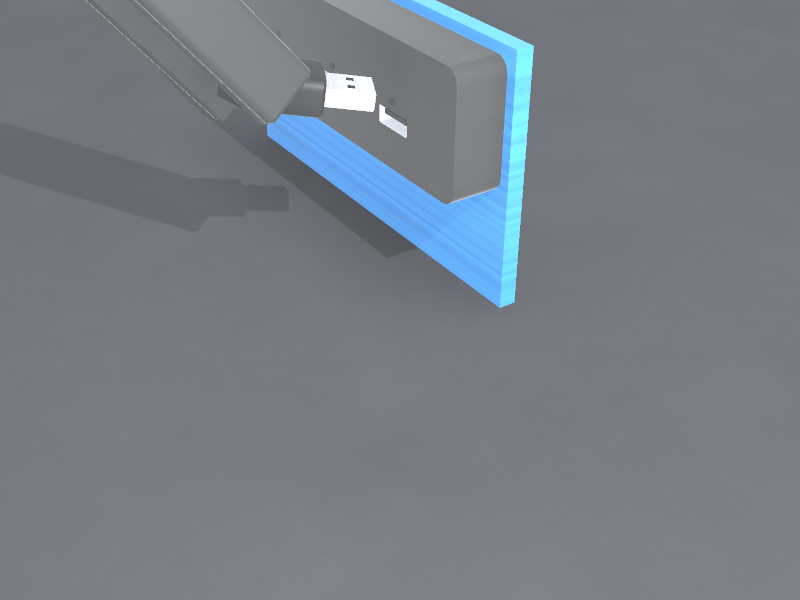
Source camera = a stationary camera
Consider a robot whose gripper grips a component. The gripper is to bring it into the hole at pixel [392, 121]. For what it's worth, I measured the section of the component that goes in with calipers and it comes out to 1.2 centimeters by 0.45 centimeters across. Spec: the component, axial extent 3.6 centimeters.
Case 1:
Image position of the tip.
[373, 94]
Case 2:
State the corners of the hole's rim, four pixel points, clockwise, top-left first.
[379, 103], [406, 120], [406, 138], [379, 121]
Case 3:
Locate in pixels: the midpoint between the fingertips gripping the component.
[262, 97]
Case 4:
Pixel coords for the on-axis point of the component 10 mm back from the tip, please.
[331, 90]
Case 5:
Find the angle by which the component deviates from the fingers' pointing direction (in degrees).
42
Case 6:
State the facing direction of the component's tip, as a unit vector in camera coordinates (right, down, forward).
[0.98, 0.07, 0.17]
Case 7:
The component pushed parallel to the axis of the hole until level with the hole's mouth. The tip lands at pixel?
[402, 87]
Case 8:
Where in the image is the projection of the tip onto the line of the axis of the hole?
[364, 128]
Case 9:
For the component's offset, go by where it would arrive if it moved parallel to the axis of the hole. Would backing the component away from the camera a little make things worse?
No
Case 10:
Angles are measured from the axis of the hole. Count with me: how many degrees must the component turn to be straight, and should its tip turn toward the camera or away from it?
22 degrees, away from the camera.
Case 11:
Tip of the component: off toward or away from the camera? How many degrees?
Toward, 22°
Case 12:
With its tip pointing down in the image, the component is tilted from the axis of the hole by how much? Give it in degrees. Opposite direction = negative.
20
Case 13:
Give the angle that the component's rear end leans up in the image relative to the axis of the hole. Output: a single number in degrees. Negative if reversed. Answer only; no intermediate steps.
20
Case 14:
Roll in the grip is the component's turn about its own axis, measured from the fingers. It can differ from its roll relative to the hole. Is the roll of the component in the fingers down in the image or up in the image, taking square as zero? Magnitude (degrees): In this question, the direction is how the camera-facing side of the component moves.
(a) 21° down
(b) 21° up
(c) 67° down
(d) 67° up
a
